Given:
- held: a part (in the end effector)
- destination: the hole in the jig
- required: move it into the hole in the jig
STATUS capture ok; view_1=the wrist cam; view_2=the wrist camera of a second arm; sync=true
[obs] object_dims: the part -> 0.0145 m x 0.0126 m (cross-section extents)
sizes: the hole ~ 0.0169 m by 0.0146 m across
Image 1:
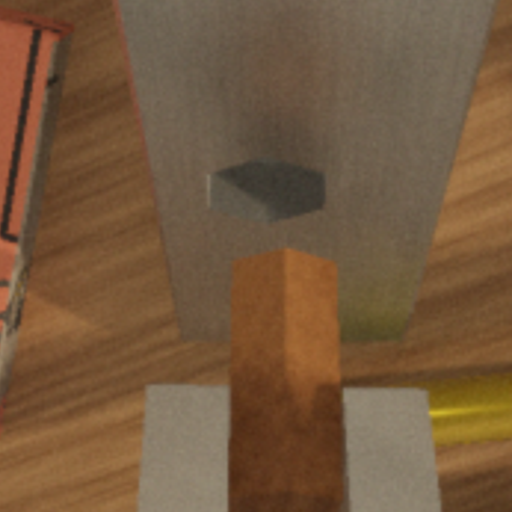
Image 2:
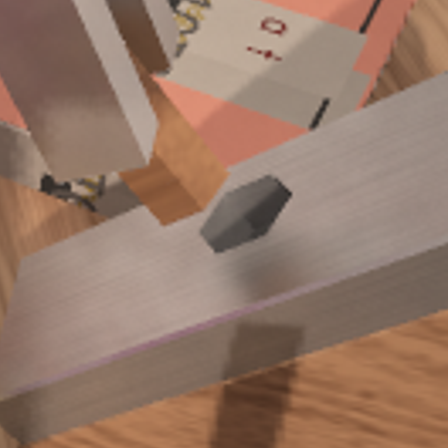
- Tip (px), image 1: (282, 274)
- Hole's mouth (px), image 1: (266, 192)
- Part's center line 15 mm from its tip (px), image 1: (283, 389)
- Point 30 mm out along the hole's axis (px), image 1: (265, 422)
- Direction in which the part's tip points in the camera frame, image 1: [0.03, -0.90, 0.43]
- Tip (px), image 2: (189, 191)
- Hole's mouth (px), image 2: (244, 213)
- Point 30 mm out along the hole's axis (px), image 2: (136, 80)
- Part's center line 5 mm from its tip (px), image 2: (171, 169)
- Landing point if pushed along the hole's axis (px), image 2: (221, 230)
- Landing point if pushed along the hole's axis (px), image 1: (282, 207)
